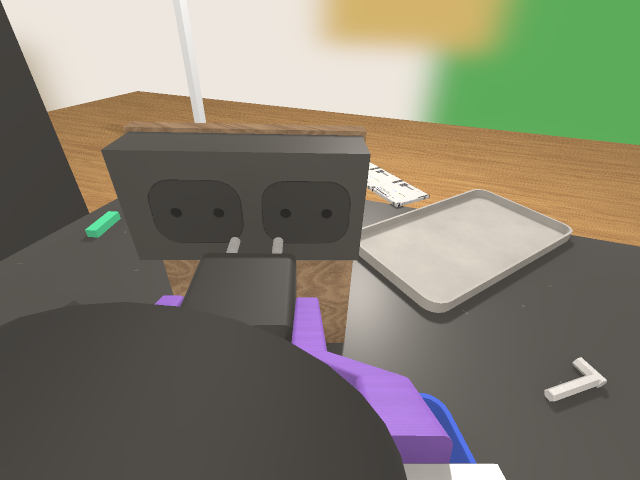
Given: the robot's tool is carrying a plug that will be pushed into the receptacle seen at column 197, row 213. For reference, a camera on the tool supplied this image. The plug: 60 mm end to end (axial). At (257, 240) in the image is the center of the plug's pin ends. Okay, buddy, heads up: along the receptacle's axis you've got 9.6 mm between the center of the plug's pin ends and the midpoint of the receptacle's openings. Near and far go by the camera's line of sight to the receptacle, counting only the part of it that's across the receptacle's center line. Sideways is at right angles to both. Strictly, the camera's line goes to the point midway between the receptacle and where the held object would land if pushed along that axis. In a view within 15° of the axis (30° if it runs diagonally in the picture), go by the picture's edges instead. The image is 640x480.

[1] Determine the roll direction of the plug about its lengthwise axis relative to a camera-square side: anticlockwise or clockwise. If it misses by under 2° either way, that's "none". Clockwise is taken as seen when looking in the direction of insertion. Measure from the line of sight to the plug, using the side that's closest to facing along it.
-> anticlockwise
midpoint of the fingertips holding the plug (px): (241, 316)
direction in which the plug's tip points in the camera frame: [-0.04, -0.56, 0.83]
